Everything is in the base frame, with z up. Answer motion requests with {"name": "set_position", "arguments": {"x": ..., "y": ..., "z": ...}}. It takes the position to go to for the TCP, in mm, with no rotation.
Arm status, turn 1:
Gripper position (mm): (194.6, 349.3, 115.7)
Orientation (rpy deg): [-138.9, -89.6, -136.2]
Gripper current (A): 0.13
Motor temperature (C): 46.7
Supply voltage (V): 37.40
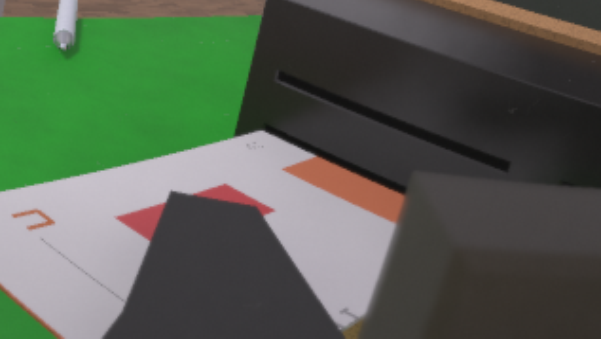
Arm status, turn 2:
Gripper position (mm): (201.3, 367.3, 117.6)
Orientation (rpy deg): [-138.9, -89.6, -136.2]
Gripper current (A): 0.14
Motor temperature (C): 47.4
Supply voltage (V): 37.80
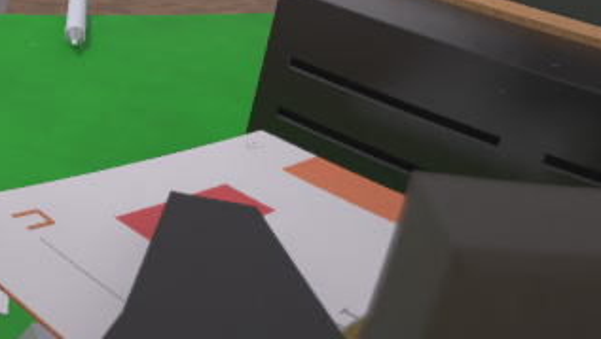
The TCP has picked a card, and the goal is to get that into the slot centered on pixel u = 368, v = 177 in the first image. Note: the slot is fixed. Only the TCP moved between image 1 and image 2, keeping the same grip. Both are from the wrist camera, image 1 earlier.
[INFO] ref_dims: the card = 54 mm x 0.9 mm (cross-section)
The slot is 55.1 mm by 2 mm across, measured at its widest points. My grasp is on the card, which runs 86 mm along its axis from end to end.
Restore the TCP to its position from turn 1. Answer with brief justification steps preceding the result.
Now at (201.3, 367.3, 117.6)
Move by (-6.7, -18.0, -1.9)
x: 201.3 - 6.7 = 194.6
y: 367.3 - 18.0 = 349.3
z: 117.6 - 1.9 = 115.7
So: {"name": "set_position", "arguments": {"x": 194.6, "y": 349.3, "z": 115.7}}
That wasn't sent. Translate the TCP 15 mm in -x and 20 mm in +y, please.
{"name": "set_position", "arguments": {"x": 186.3, "y": 387.3, "z": 117.6}}
